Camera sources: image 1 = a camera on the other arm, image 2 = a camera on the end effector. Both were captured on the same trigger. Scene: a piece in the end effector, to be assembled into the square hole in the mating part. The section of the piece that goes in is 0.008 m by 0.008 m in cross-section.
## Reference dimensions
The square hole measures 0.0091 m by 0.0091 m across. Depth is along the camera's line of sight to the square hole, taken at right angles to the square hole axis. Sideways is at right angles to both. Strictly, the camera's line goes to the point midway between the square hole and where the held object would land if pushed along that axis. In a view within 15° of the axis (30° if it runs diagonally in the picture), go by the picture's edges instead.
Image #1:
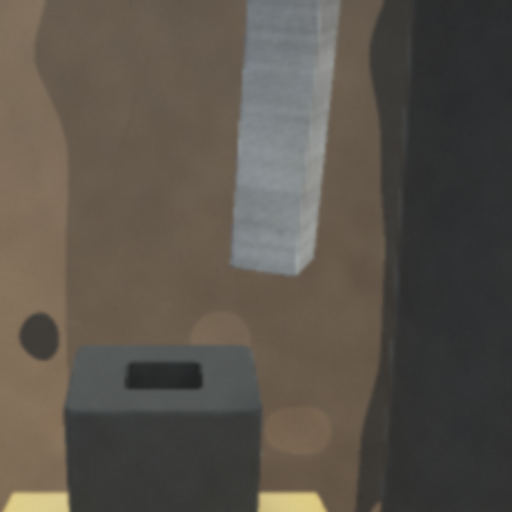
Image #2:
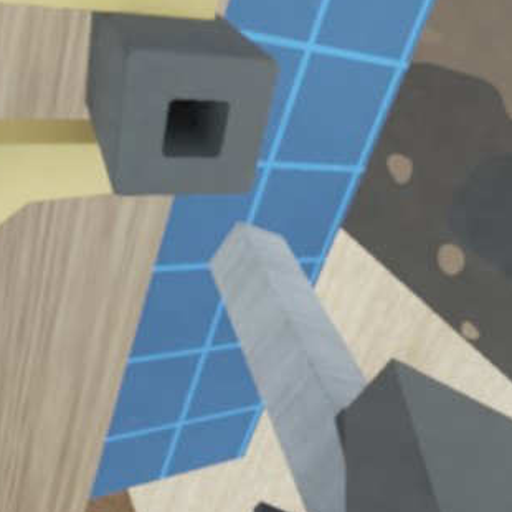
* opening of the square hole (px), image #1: (163, 375)
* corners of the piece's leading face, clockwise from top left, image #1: (229, 267), (250, 248), (314, 258), (295, 277)
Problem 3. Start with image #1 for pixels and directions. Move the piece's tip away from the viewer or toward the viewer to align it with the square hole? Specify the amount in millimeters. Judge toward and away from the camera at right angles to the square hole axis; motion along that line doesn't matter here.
toward, 6 mm
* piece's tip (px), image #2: (245, 250)
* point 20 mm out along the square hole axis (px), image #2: (245, 204)
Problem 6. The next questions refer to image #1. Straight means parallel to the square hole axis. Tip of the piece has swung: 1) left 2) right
1
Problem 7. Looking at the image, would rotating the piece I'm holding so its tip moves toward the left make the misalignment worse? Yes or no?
Yes
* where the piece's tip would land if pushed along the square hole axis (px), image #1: (268, 358)
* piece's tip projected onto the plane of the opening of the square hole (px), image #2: (219, 205)
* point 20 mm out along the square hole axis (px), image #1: (162, 201)
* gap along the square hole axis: 12 mm
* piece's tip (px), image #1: (272, 262)
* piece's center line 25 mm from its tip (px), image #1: (292, 28)
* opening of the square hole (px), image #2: (195, 129)
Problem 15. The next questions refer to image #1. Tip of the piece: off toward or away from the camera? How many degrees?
Away, 2.3°
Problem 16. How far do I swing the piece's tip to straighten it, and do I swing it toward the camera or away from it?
2.3°, toward the camera
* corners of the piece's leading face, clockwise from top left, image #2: (237, 219), (283, 236), (253, 278), (207, 264)
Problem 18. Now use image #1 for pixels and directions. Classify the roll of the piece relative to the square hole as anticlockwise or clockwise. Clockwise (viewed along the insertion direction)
clockwise
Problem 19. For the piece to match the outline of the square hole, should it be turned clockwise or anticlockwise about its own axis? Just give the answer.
anticlockwise
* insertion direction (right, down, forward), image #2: [-0.31, -0.47, 0.83]
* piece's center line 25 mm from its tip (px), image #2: (321, 405)
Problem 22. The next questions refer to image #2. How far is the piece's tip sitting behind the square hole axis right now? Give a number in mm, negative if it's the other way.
14
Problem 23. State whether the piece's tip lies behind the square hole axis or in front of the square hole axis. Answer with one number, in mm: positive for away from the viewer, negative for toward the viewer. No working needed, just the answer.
14
